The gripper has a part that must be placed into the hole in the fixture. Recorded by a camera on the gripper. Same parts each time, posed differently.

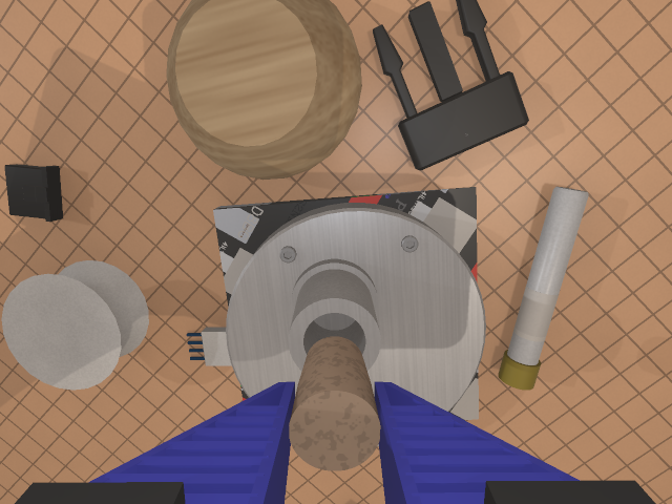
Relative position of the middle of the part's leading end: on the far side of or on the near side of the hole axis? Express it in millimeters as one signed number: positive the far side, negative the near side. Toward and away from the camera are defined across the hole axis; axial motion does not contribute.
0.0
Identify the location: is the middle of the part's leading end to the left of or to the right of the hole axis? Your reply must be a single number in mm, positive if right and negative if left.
0.0
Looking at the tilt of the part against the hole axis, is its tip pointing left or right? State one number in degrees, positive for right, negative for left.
0
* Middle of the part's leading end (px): (334, 363)
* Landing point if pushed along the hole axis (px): (334, 342)

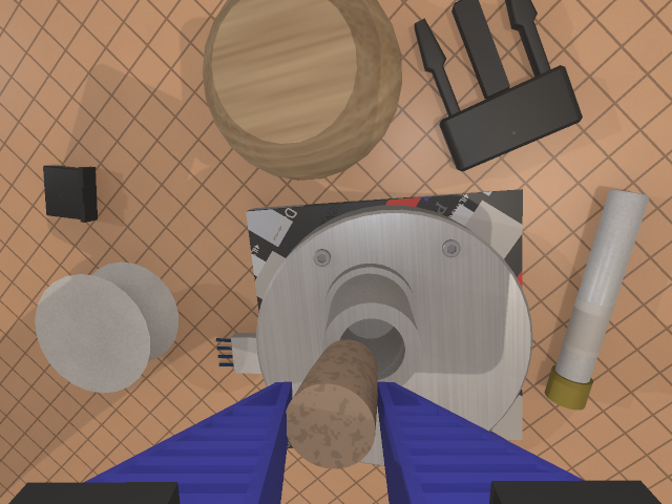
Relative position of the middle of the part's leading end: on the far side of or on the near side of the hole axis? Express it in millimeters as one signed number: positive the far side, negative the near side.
2.5
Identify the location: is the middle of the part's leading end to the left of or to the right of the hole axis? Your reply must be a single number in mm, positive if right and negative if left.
-5.7
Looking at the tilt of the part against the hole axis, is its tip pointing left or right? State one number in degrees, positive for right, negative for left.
6
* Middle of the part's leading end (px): (348, 367)
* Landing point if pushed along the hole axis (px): (348, 358)

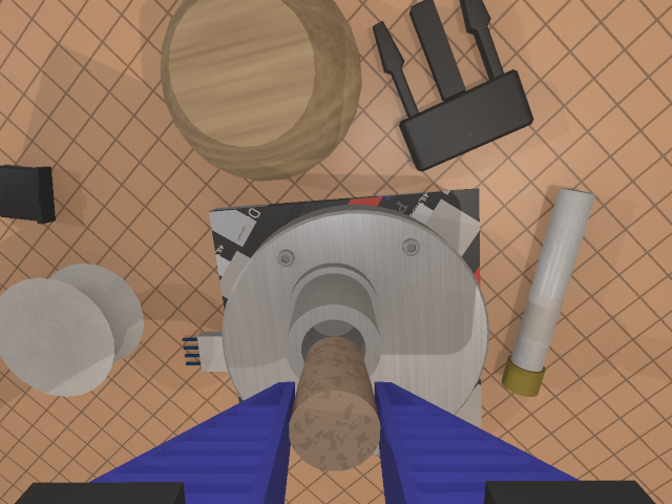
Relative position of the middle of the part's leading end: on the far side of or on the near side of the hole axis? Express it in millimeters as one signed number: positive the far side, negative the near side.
-0.1
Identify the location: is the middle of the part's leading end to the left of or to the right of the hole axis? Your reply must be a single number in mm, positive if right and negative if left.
0.3
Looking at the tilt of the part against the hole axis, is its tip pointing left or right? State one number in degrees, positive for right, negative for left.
0
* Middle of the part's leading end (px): (334, 363)
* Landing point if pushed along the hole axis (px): (334, 349)

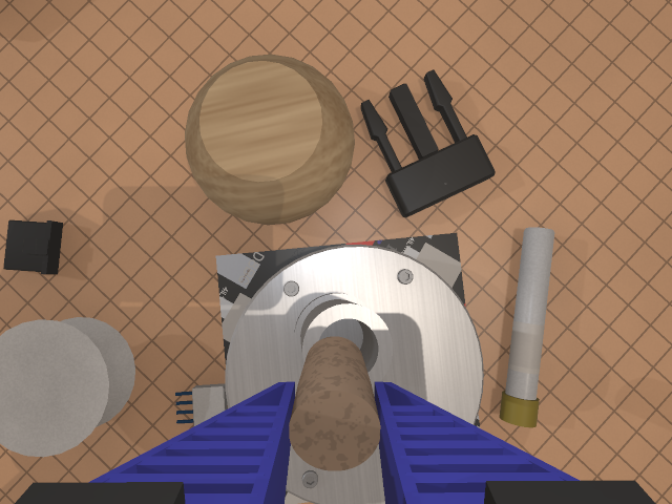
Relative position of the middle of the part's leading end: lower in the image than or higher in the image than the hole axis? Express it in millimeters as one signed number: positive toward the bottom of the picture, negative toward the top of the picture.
1.2
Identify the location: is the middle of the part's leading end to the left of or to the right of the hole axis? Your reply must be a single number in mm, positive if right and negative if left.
-4.9
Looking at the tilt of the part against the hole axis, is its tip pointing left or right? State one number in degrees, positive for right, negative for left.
5
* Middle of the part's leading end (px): (334, 363)
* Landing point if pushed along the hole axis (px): (330, 354)

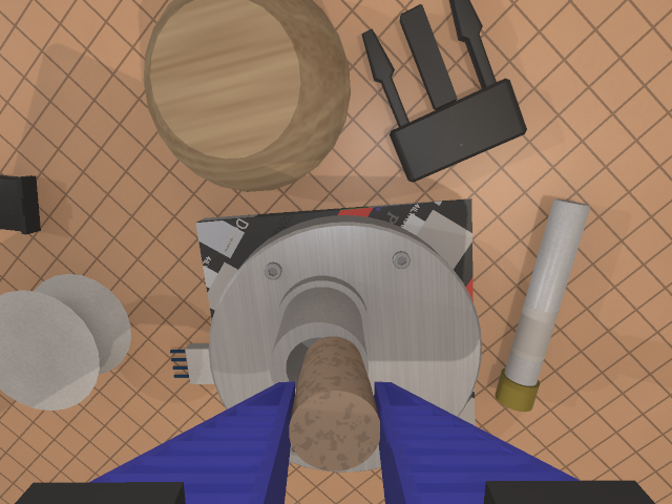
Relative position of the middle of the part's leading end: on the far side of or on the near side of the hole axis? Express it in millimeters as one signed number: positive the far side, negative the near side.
-3.3
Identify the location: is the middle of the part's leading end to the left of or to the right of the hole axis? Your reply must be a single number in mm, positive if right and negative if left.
3.4
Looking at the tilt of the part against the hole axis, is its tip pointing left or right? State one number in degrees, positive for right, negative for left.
-1
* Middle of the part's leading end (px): (333, 362)
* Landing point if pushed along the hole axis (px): (333, 356)

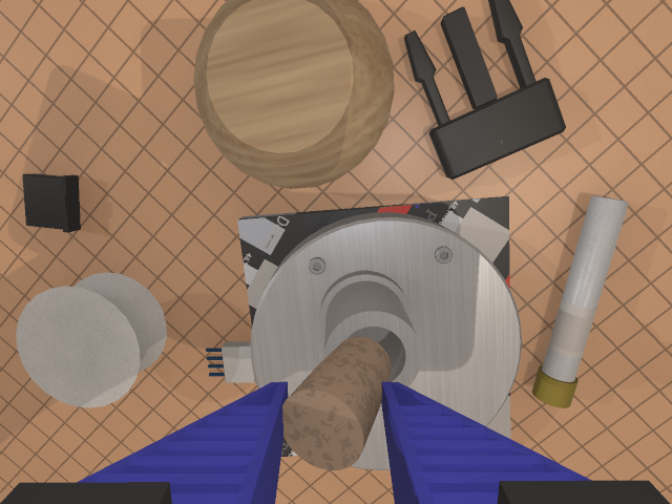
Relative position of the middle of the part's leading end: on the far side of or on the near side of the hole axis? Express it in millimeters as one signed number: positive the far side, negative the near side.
-1.8
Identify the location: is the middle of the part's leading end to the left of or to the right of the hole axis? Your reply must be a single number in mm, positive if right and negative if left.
-2.7
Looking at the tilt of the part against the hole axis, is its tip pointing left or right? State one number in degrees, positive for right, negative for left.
21
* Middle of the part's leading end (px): (362, 363)
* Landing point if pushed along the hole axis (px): (361, 352)

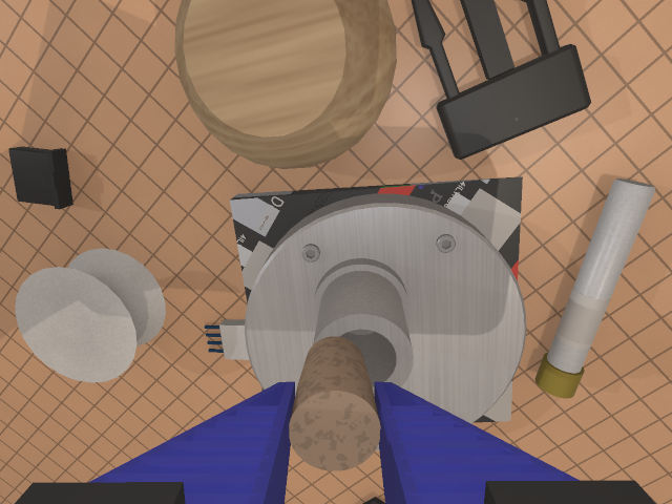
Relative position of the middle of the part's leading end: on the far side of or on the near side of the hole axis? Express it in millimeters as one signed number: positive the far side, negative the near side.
0.6
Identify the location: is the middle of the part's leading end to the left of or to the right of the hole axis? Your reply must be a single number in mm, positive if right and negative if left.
-6.7
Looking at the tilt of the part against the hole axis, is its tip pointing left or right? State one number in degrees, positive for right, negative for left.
-3
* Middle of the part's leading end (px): (334, 363)
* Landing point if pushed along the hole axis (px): (334, 360)
